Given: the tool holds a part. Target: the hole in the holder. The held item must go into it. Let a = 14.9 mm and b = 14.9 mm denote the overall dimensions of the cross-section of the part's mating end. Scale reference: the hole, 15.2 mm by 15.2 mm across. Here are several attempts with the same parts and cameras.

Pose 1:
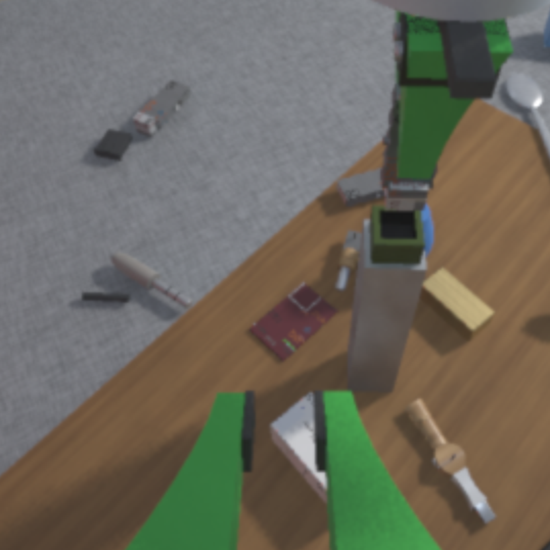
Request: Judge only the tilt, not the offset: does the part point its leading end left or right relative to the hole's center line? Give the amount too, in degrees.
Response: 0°
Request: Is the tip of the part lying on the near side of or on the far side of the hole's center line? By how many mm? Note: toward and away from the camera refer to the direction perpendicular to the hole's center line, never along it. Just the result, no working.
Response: 0.0 mm
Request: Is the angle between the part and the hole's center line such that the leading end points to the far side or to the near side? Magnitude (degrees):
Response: 0°
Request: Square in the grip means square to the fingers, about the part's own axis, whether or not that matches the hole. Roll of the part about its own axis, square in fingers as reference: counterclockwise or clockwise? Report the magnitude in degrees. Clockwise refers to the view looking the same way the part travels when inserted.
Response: 0°

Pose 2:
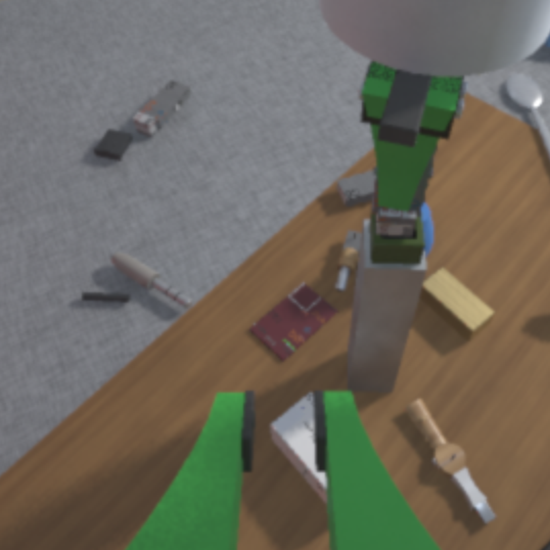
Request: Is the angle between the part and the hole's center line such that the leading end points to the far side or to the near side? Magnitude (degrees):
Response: Far side, 1°
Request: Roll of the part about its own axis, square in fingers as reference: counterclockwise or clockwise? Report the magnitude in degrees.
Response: Counterclockwise, 11°

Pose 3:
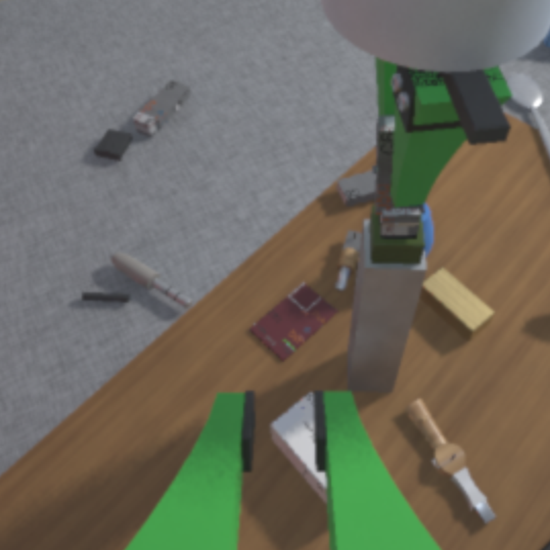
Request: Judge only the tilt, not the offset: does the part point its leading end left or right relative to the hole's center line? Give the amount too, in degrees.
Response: Right, 5°
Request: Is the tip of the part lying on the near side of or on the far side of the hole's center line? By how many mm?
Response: 0.0 mm
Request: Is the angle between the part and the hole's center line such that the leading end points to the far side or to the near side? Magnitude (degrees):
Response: Near side, 2°
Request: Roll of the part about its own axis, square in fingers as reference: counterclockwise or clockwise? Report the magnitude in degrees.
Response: Clockwise, 10°

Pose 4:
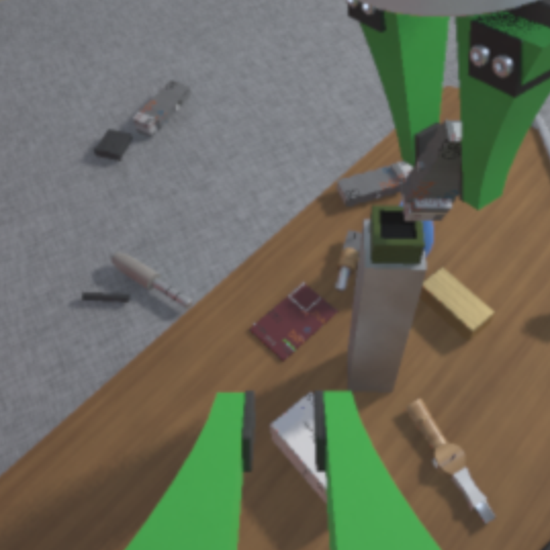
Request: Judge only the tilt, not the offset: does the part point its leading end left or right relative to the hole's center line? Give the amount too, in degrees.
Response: Left, 12°
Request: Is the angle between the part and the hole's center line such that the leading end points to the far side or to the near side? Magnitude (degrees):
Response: Far side, 9°
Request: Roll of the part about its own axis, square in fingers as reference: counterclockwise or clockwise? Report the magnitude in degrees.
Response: Clockwise, 29°

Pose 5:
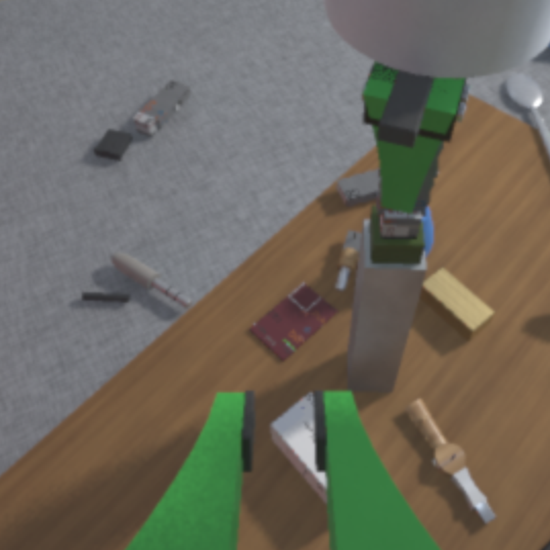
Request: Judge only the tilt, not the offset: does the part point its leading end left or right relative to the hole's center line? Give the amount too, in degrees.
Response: 0°
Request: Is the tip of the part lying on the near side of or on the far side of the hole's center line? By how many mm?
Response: 0.0 mm
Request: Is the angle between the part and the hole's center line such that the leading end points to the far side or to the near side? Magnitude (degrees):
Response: 0°
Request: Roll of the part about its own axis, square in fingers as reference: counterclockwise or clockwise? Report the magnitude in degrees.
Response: Counterclockwise, 16°

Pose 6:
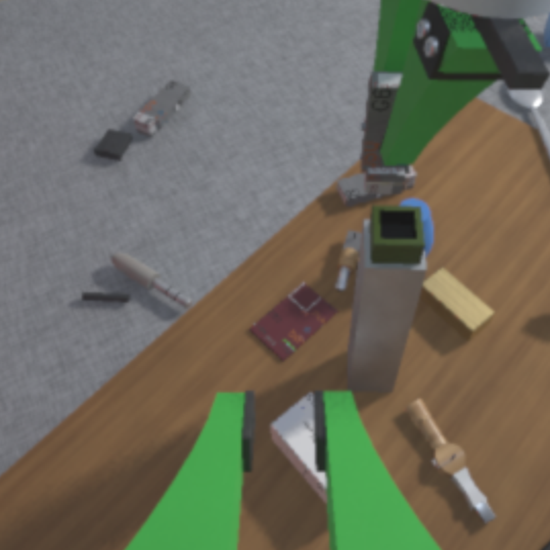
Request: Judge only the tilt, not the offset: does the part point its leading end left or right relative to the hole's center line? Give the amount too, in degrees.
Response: 0°
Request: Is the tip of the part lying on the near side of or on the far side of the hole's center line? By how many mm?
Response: Far side, 12.1 mm
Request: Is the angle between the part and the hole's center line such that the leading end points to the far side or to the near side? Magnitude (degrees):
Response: 0°
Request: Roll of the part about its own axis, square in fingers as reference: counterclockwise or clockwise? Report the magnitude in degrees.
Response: Clockwise, 13°
